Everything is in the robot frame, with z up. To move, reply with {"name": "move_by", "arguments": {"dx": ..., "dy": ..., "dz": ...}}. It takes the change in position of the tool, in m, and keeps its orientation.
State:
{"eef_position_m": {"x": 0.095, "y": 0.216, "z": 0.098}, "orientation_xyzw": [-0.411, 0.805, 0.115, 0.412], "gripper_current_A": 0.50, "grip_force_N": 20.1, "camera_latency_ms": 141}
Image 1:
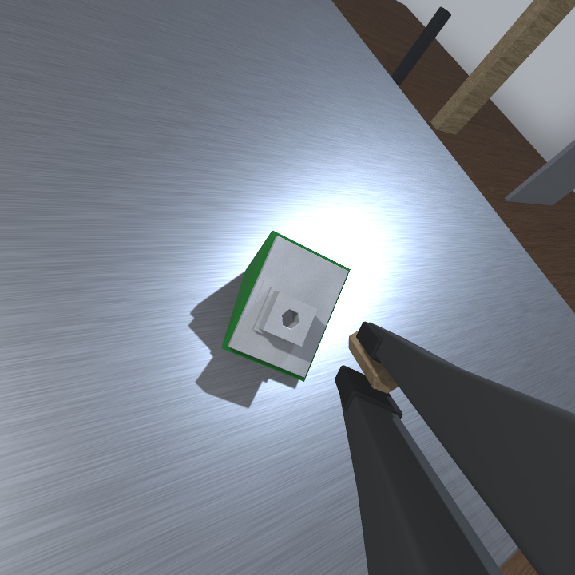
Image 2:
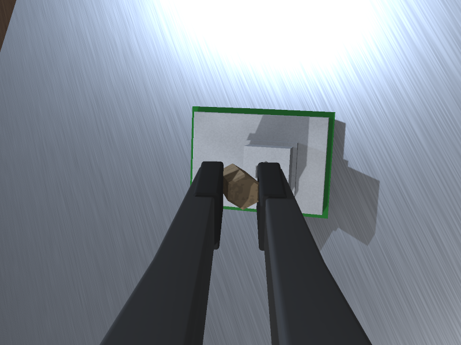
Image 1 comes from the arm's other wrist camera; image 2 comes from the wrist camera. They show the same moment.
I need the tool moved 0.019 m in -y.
{"name": "move_by", "arguments": {"dx": 0.000, "dy": -0.019, "dz": 0.000}}
